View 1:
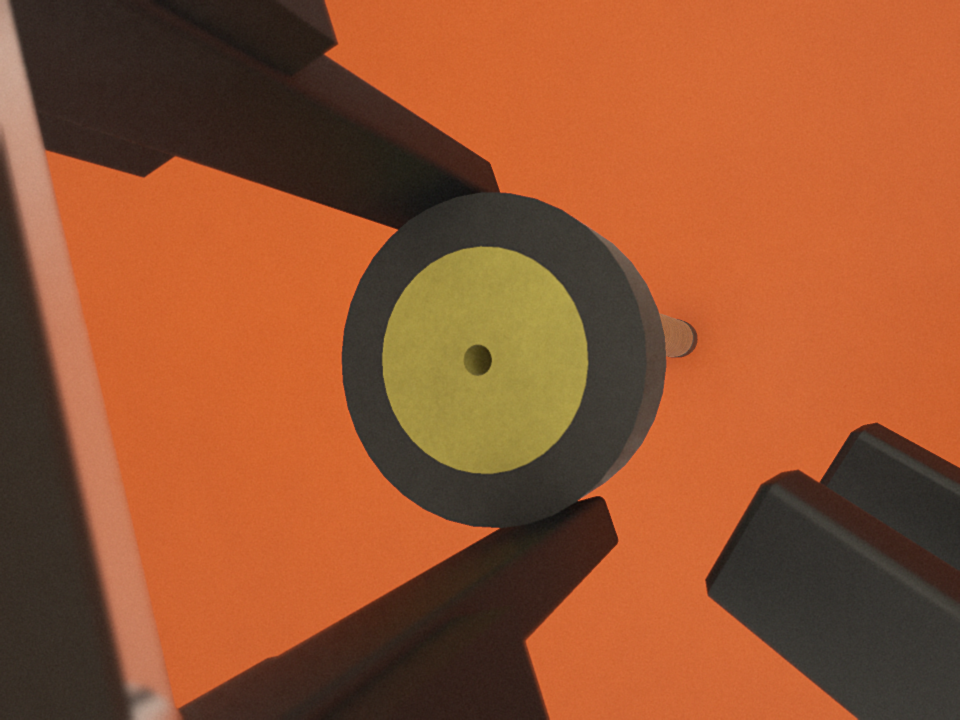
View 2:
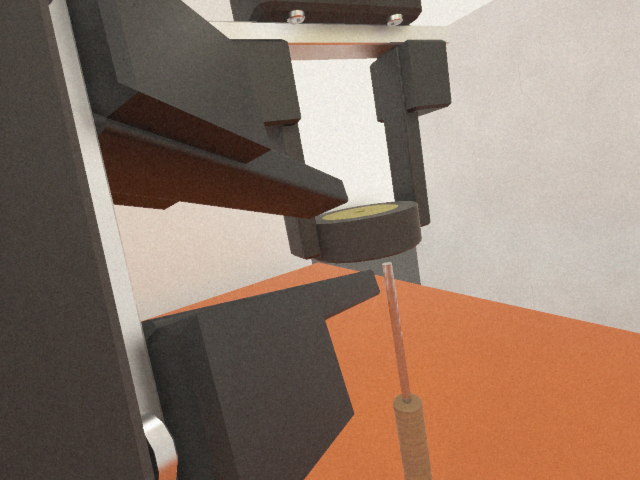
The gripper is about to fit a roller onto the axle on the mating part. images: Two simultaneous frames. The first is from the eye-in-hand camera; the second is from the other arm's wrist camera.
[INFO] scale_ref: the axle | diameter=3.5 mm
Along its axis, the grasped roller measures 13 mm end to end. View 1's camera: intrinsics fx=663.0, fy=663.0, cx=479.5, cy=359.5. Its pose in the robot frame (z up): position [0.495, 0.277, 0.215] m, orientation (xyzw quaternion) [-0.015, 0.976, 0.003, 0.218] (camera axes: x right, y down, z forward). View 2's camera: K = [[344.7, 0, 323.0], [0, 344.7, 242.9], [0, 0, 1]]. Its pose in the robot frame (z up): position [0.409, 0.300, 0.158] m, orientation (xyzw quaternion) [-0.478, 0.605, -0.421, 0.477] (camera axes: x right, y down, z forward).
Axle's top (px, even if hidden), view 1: x=547, y=314
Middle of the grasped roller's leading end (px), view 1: x=518, y=360
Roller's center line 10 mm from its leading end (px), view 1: x=488, y=360
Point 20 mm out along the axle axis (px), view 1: x=490, y=304
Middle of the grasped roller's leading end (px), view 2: x=365, y=247
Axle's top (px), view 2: x=387, y=263
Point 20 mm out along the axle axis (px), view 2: x=379, y=209
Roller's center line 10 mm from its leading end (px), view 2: x=361, y=220
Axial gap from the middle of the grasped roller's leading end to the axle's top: 7 mm
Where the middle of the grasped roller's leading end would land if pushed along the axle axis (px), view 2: x=368, y=266
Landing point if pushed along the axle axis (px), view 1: x=536, y=360
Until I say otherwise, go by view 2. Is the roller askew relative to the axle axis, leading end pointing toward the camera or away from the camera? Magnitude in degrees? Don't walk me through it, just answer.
0°
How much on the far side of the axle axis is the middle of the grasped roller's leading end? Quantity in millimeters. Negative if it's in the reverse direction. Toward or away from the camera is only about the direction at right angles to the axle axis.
0
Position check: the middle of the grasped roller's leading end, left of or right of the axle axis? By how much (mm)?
7 mm left
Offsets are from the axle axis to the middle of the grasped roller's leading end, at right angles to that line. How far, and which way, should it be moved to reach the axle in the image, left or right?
7 mm right
